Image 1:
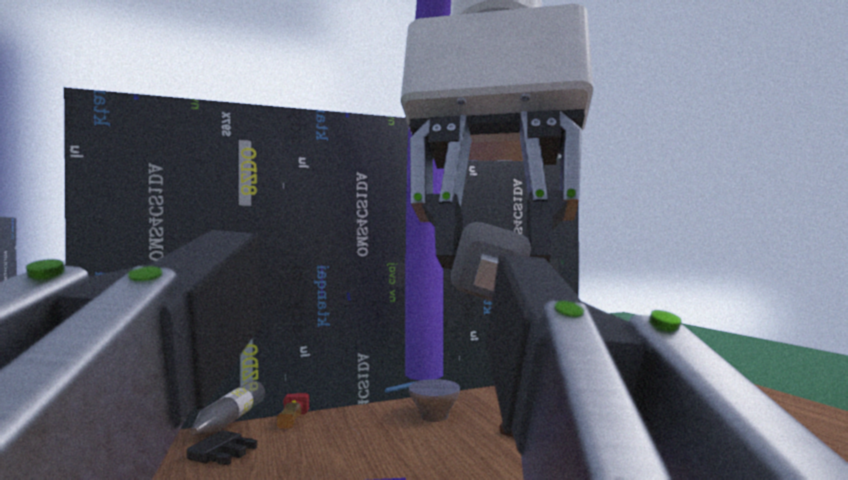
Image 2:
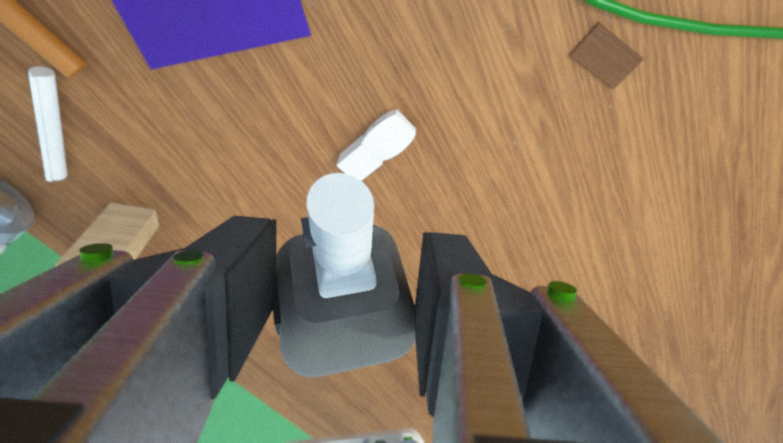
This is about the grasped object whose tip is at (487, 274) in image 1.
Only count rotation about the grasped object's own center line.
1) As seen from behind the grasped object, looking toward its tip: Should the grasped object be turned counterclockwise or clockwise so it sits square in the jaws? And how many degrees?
Clockwise, 17 degrees
